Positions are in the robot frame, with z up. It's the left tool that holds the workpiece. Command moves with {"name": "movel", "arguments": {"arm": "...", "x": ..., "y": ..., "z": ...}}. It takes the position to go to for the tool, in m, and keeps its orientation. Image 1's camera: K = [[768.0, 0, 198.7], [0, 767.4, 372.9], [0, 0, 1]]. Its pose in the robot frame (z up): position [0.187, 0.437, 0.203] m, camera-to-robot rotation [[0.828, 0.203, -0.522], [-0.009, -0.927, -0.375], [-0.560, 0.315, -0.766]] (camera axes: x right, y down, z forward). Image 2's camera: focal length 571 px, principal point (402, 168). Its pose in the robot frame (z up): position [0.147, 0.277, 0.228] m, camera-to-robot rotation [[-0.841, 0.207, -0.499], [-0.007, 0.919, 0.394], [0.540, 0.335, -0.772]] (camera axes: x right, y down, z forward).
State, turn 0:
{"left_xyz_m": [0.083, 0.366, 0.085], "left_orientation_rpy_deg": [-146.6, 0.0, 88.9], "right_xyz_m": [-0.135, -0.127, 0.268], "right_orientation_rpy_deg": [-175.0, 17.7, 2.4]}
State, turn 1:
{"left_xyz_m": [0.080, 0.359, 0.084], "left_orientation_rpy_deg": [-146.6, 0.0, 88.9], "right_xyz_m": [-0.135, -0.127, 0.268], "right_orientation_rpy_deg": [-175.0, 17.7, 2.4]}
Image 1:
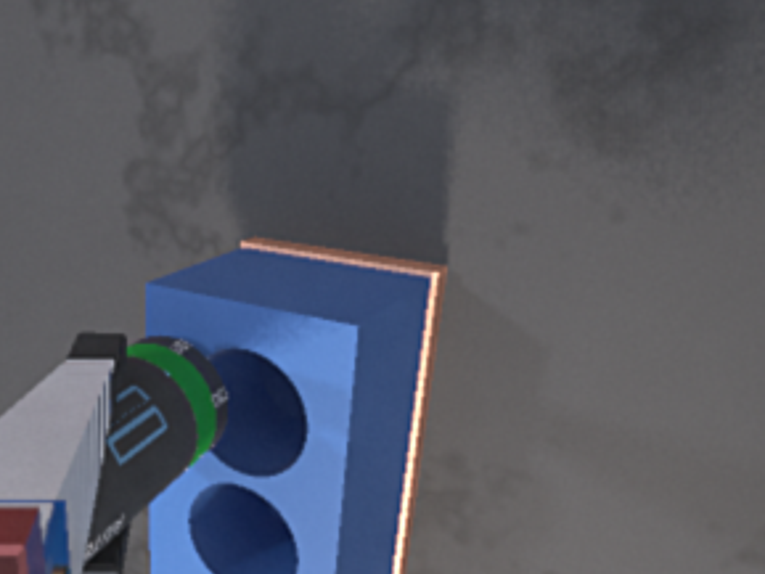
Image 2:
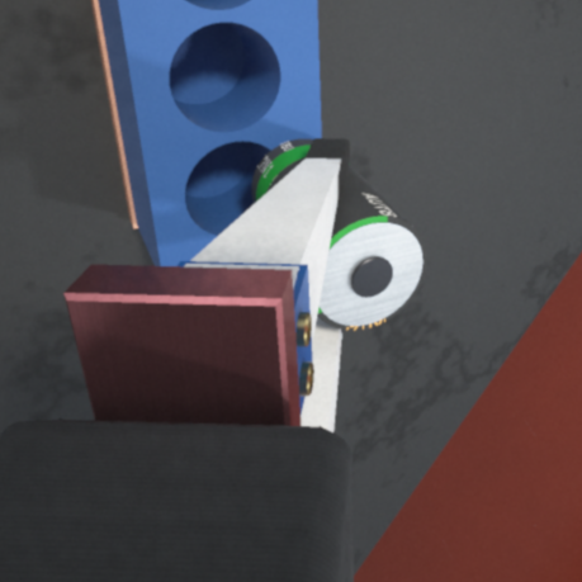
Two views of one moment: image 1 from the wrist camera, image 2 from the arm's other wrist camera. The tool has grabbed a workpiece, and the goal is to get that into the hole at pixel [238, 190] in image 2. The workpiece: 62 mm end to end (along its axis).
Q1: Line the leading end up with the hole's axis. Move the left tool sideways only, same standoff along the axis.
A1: {"name": "movel", "arguments": {"arm": "left", "x": 0.100, "y": 0.358, "z": 0.084}}

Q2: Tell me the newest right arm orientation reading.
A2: [-175.0, 17.7, 2.4]

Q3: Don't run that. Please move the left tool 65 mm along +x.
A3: {"name": "movel", "arguments": {"arm": "left", "x": 0.145, "y": 0.359, "z": 0.084}}

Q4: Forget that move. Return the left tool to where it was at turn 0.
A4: {"name": "movel", "arguments": {"arm": "left", "x": 0.083, "y": 0.366, "z": 0.085}}
